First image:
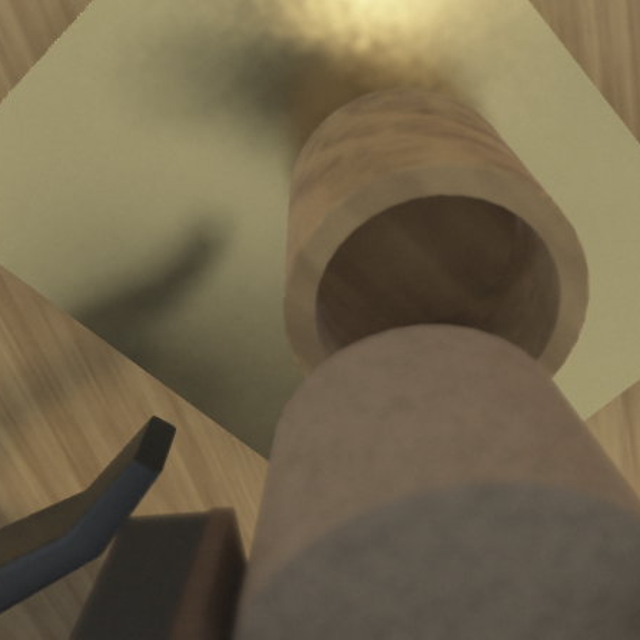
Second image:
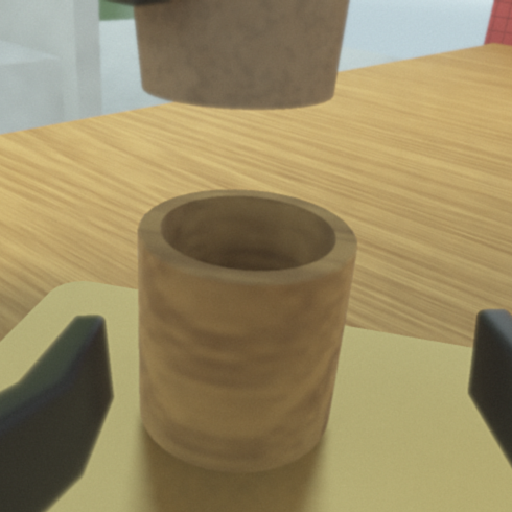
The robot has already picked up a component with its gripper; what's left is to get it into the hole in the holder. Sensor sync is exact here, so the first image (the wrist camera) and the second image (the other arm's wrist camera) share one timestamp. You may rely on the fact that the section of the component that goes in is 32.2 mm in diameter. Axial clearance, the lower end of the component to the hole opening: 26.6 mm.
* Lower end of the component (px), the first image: (423, 458)
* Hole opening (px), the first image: (439, 311)
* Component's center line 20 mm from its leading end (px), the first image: (458, 618)
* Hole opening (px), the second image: (248, 228)
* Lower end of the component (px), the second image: (238, 88)
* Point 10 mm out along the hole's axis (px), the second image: (252, 178)
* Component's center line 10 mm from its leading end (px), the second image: (240, 21)
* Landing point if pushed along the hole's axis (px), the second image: (229, 239)
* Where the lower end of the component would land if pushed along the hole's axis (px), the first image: (395, 326)
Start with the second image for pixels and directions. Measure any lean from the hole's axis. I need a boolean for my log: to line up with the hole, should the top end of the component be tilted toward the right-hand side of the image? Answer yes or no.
yes
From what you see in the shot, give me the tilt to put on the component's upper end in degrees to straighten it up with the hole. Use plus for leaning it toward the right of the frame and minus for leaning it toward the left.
2°
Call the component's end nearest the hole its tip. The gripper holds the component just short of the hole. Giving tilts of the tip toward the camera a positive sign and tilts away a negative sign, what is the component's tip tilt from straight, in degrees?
+2°
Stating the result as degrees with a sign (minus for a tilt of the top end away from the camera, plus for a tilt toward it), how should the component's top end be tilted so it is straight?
+2°
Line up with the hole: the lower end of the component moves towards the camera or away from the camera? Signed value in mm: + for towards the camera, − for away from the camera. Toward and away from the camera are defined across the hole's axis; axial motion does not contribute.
-5.0
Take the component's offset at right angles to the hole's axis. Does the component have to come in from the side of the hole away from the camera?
No
